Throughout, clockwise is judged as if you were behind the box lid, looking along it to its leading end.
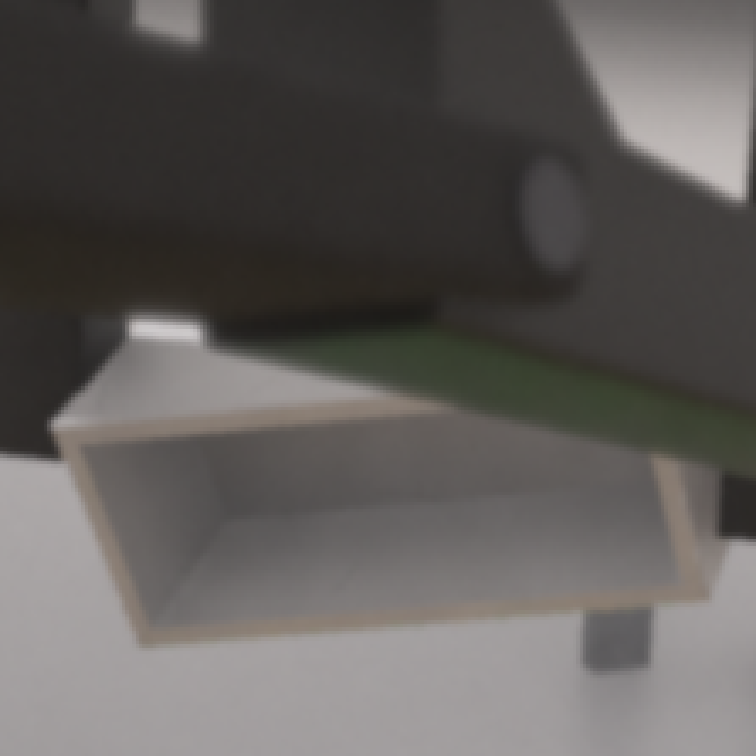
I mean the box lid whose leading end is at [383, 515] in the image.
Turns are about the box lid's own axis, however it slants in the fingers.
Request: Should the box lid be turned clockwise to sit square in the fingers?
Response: no
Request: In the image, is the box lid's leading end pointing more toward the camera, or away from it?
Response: toward
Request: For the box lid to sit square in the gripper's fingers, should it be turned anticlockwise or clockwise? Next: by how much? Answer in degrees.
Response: anticlockwise, 13°
